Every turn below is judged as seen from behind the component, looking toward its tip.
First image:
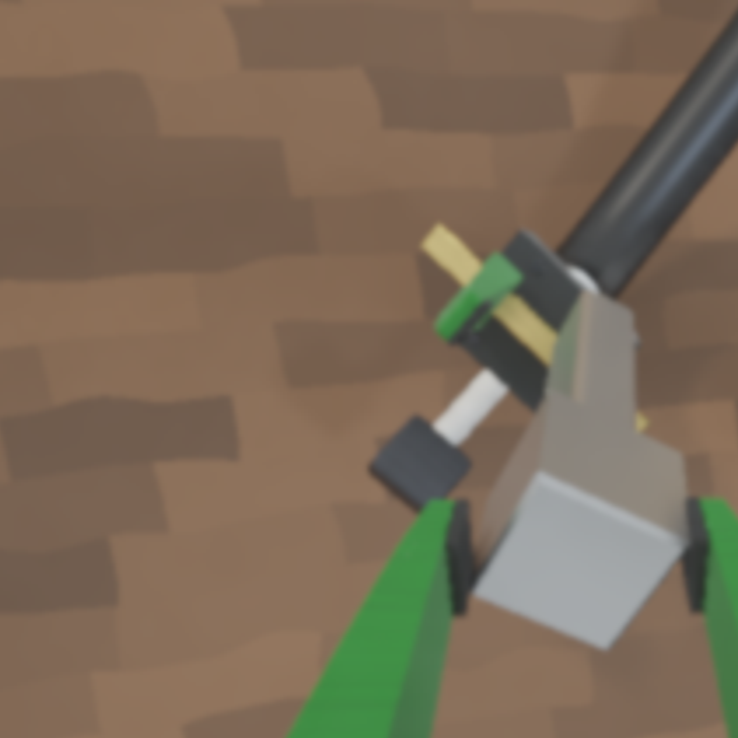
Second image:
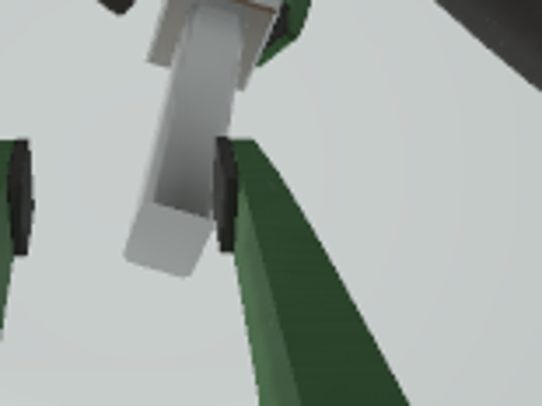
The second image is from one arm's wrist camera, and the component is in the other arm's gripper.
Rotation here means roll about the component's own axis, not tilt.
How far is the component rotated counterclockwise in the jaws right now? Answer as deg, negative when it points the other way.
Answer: -28.3
